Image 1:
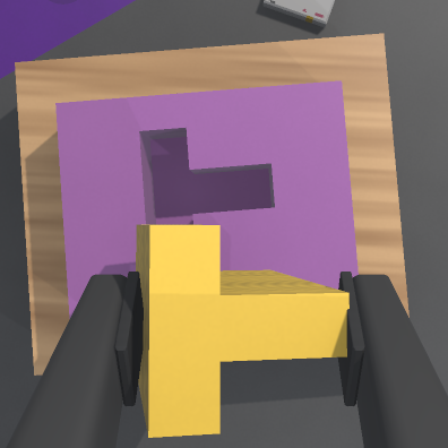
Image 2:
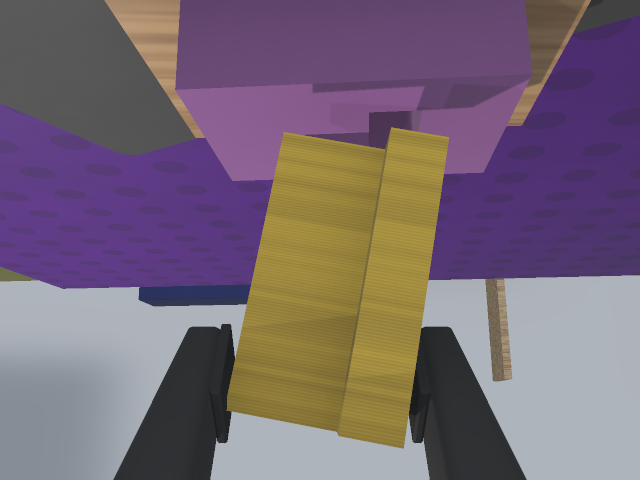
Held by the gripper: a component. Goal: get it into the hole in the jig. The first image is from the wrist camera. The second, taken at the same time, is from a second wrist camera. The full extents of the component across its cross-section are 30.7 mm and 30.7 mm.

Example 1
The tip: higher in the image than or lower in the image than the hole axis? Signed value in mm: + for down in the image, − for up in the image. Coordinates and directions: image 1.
23.5
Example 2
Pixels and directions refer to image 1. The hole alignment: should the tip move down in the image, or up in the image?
up
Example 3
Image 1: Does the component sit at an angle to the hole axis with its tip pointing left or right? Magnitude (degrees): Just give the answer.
11° left
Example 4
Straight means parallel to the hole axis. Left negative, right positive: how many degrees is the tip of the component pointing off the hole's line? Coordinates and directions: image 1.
-11°
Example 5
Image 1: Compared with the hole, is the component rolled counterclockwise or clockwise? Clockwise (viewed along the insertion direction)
clockwise
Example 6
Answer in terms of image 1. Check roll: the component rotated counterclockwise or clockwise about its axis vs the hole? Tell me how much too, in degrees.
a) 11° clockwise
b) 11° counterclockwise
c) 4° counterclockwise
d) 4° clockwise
d
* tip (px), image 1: (204, 292)
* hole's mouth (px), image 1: (208, 190)
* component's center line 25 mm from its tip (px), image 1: (221, 305)
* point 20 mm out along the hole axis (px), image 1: (203, 187)
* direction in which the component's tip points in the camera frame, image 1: [-0.18, 0.07, 0.98]
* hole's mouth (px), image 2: (351, 142)
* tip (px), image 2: (359, 154)
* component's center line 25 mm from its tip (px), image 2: (337, 273)
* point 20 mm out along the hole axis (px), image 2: (352, 220)
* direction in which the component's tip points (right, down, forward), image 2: [0.18, -0.96, 0.23]
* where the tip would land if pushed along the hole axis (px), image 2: (357, 96)
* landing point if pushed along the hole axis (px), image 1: (207, 286)
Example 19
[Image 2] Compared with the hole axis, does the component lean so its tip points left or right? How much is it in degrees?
11° right
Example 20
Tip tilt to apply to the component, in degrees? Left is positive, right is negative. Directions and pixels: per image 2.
+11°
